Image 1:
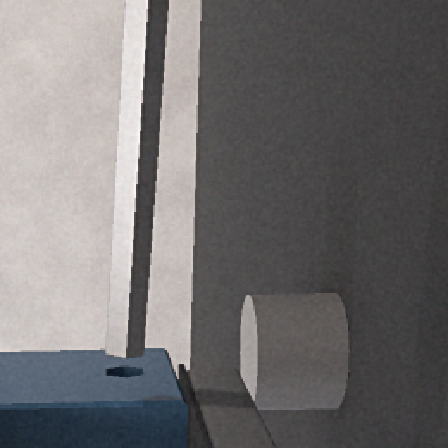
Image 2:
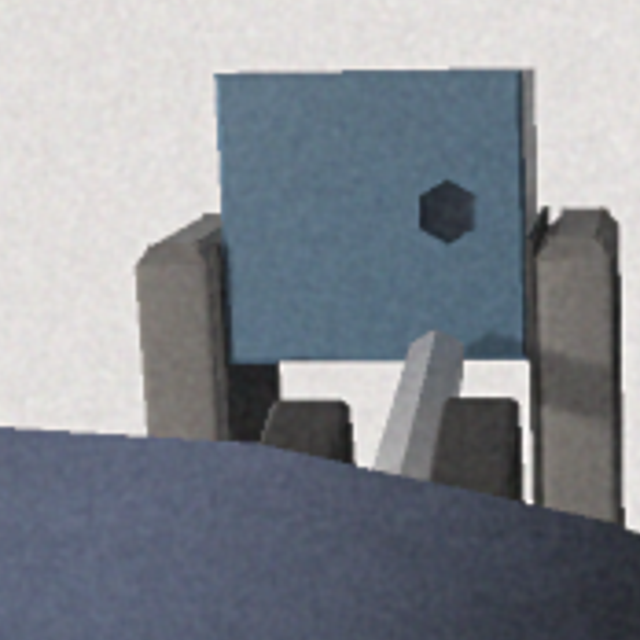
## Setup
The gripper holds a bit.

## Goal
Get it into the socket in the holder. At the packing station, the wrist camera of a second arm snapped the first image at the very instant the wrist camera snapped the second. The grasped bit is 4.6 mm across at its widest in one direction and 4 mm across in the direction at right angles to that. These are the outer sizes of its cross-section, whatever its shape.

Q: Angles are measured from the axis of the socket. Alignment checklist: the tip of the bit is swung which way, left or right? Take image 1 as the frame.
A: left
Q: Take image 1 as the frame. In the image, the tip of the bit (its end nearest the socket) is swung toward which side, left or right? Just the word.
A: left
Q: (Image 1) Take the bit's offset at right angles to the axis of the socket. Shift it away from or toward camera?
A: Away
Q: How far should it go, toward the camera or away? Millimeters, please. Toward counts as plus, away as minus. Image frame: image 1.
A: -10.8 mm
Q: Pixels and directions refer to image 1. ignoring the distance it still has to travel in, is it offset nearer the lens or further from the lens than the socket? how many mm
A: nearer the lens, 10.8 mm
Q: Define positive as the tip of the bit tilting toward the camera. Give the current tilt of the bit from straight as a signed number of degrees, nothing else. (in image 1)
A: -3
